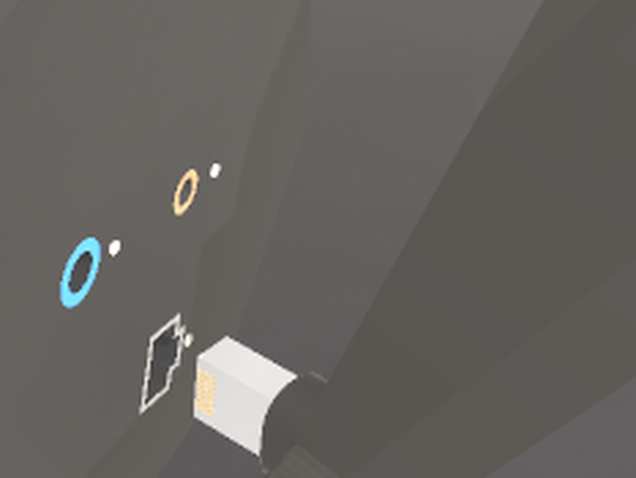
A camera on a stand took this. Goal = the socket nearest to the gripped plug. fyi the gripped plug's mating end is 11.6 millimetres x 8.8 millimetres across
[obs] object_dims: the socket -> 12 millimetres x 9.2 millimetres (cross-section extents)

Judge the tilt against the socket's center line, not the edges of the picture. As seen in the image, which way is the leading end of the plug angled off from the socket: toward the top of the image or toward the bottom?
top

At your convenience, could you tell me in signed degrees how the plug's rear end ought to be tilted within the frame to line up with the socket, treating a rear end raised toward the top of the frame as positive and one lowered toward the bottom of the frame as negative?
+7°

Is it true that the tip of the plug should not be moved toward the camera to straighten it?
No

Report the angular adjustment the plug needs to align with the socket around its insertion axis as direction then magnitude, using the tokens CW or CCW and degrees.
CW 8

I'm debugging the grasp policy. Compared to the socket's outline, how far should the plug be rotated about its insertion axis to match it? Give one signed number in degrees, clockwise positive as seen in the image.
8°

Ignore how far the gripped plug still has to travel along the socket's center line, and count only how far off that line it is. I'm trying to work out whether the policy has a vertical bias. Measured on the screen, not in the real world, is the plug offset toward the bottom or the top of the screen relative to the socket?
Top

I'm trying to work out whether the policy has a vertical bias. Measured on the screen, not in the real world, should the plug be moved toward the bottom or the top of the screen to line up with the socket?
Bottom

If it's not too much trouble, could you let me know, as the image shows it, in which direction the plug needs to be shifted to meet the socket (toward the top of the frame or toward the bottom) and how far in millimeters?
Toward the bottom of the frame, 1.1 mm
